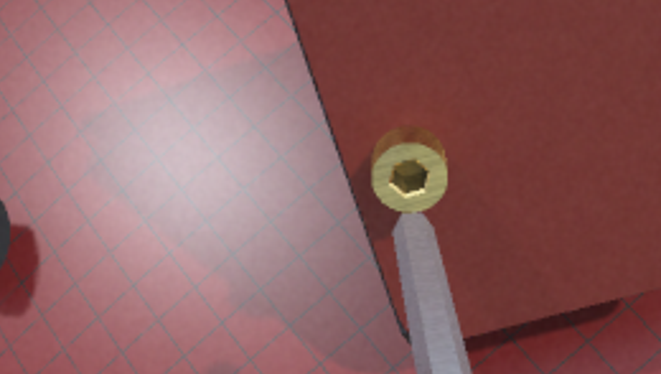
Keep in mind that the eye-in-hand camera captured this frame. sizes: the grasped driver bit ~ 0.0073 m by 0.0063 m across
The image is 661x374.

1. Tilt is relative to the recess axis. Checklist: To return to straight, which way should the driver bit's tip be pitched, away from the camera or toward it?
The tip should be pitched 4° toward the camera.
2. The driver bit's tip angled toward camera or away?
away
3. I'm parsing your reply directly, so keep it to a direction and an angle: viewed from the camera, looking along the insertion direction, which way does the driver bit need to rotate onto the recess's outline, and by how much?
counterclockwise 12°
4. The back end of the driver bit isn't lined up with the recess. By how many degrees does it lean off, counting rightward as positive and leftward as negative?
+3°
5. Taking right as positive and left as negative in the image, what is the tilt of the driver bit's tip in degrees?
-3°
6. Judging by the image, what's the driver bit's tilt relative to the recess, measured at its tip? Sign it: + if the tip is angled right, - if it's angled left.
-3°
